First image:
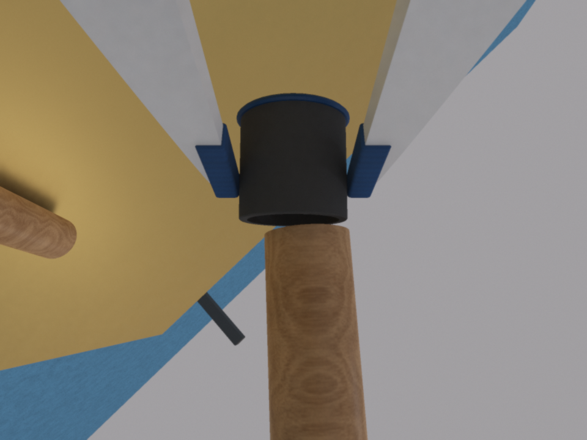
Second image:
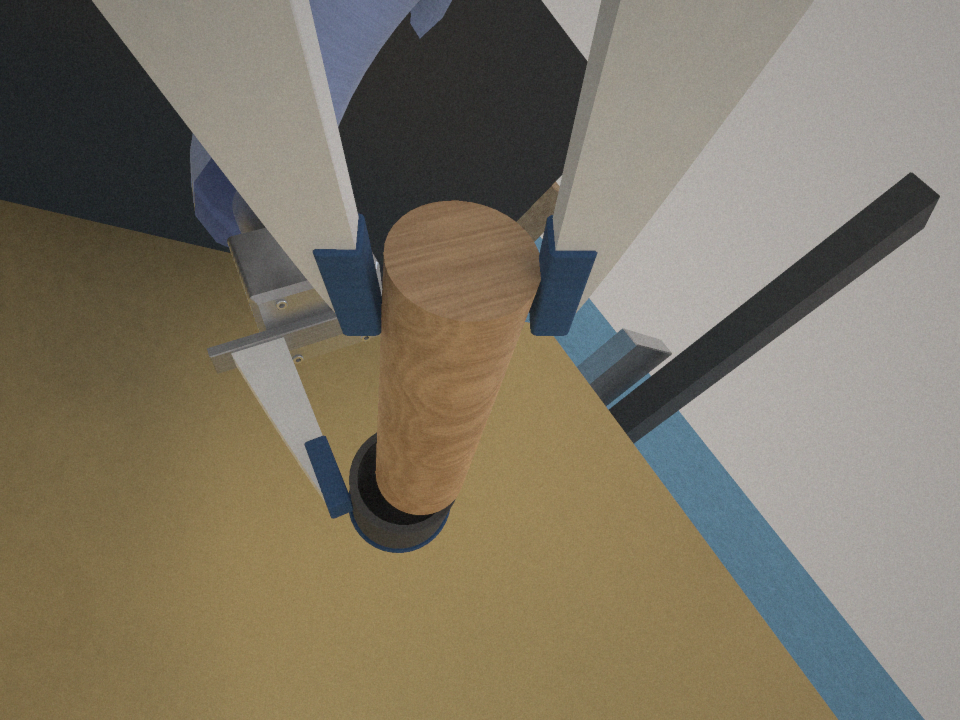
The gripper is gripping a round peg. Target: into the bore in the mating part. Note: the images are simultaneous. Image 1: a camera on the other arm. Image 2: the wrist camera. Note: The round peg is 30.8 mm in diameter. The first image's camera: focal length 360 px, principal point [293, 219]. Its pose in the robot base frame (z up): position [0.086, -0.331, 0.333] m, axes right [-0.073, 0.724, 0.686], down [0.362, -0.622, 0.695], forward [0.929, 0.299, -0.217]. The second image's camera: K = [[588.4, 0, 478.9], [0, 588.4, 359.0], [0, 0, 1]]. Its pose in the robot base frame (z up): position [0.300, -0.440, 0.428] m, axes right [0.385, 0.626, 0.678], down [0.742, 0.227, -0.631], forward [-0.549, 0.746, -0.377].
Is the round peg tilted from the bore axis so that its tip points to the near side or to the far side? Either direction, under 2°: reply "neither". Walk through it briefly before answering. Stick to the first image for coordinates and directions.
Tip at [306, 234]
50 mm back along its center line: [315, 382]
If it were straight, that would be at [307, 378]
The difference has a component of 5.3 px to the near side
At about 0.93 px/mm, that's 5.3 / 0.93 = 5.7 mm
Its back end leans asin(5.7 / 50) = 7° that way, so its tip points to the far side
Final answer: far side
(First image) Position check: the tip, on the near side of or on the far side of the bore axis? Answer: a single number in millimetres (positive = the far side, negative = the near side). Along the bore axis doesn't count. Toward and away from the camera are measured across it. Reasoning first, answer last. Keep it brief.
The first image: tip at [306, 234], bore at [293, 220]
The second image: tip at [420, 471], bore at [405, 477]
Let g be the gap along the axis, d the offset away from the first image's camera, and s the offset to the right in the first image
s ≈ 4.9 mm
In the first image it looks 4.9 mm out along the axis: 0.99 g + 0.13 d = 4.9
In the second image it looks 2.9 mm out along the axis: 0.25 g - 0.78 d + 0.57 s = 2.9
Solving: g = 4.8 mm, d = 1.4 mm
Final answer: 1.4
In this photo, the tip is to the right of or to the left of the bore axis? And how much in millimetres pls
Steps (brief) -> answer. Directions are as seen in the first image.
Tip at [306, 234], bore at [293, 220]
Gap along the axis ≈ 4.7 mm
Pushed straight in, it lands at [306, 221]
Its miss has a component of 13.5 px right
Scale that way ≈ 2.75 px/mm
Offset = 13.5 / 2.75 = 4.9 mm
Final answer: 4.9 mm right
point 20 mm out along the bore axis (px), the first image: [293, 276]
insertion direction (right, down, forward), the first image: [0.00, -0.99, 0.13]
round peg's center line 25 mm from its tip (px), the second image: [426, 441]
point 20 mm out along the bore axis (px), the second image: [408, 461]
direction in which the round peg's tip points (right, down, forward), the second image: [-0.16, 0.53, 0.83]
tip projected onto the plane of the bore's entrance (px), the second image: [419, 474]
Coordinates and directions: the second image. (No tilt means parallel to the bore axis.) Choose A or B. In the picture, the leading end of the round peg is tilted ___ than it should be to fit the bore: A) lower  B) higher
A
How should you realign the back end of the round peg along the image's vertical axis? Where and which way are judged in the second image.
Tilt it down
